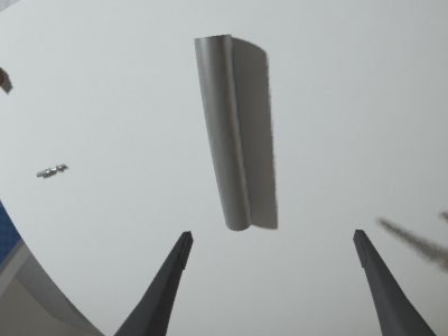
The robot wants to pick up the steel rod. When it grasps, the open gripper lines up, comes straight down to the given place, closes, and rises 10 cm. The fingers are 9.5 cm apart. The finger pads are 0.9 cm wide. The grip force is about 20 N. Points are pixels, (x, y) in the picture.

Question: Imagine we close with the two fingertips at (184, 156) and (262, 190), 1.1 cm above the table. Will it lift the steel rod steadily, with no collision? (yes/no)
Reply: no
